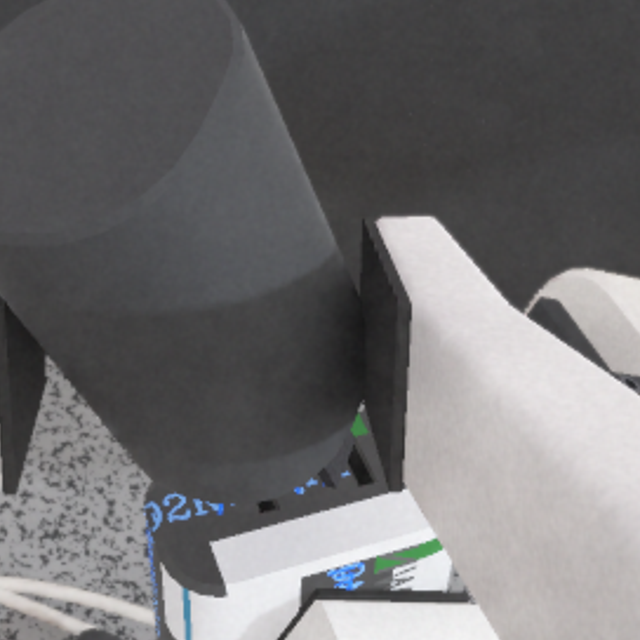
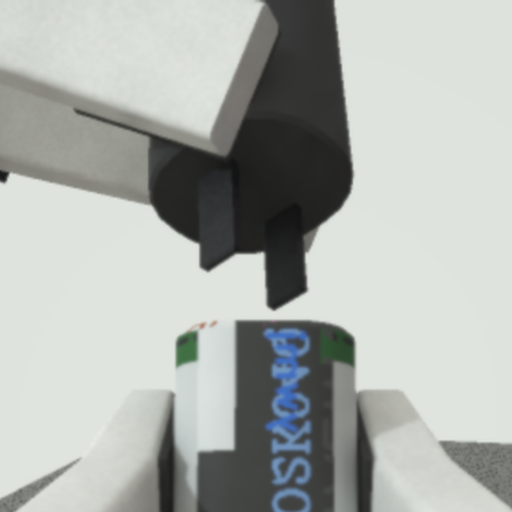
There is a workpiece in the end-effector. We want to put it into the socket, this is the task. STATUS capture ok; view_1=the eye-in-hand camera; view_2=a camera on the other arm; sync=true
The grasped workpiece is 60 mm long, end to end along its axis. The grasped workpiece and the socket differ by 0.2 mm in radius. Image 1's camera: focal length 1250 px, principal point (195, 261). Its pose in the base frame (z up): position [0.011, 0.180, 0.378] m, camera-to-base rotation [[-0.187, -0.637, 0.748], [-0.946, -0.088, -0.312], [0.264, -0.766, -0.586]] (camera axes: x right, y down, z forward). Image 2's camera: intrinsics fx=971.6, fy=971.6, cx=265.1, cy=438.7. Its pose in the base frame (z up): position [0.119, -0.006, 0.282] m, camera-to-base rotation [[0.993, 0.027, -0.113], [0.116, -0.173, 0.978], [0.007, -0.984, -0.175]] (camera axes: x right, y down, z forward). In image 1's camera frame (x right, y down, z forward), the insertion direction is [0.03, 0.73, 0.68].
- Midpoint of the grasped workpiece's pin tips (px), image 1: (290, 452)
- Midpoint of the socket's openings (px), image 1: (308, 474)
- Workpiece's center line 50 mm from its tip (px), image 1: (123, 177)
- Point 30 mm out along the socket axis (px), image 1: (318, 302)
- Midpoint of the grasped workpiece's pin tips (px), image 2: (255, 282)
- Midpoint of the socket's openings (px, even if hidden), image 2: (284, 352)
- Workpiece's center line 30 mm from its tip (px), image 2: (247, 116)
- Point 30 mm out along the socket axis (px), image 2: (283, 128)
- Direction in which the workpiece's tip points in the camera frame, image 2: [0.04, 0.88, -0.46]
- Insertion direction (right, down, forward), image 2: [0.00, 0.99, -0.13]
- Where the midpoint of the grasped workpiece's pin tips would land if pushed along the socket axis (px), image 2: (254, 359)
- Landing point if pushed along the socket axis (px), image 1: (288, 506)
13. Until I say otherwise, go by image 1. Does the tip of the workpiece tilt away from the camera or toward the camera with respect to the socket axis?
Away
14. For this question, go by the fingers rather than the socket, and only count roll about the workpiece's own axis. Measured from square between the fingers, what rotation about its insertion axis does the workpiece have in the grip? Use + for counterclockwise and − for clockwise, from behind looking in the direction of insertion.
-24°
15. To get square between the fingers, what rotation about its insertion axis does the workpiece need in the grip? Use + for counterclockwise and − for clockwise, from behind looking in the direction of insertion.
24°
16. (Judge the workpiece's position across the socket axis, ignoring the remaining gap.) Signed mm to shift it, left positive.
-2.2 mm
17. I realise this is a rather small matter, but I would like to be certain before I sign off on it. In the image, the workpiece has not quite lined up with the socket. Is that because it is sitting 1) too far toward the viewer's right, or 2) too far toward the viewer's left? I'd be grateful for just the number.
2
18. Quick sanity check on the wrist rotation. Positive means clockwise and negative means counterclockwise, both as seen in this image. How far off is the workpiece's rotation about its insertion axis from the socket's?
43°
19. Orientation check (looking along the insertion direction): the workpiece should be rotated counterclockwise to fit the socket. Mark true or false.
True
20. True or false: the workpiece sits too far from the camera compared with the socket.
False
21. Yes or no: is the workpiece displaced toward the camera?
Yes
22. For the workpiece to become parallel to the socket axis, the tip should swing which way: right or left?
Left
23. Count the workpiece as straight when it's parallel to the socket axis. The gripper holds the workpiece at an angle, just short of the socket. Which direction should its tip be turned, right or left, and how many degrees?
Left, 17 degrees
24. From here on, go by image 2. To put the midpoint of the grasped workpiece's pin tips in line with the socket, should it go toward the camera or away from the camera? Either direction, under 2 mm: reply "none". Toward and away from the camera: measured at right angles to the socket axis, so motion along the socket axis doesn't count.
Toward
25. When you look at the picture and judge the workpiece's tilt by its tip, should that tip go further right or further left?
The tip should go further left.
